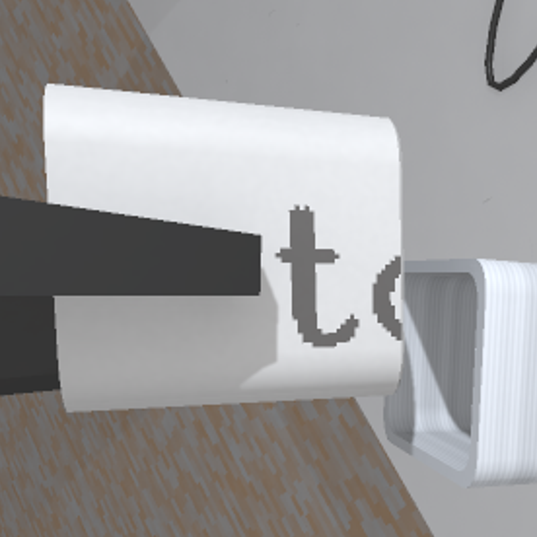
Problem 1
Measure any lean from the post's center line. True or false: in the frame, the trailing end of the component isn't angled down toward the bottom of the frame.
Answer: False

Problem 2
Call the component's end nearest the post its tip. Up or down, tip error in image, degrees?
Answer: Up 3°

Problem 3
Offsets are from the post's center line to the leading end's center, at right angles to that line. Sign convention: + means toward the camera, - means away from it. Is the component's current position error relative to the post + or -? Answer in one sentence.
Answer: The error is -.

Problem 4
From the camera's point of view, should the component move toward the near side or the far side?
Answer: Toward the near side.

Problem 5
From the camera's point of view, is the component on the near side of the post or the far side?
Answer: The far side.

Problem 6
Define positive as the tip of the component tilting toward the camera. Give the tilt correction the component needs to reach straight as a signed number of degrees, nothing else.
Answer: -3

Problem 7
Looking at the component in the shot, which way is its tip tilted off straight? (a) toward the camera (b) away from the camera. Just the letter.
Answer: a

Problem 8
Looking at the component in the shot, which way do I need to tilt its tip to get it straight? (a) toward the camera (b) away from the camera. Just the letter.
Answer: b

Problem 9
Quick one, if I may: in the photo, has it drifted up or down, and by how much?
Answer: Up, 10.2 mm

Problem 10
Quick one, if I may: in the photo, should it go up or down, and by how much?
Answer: Down, 10.2 mm
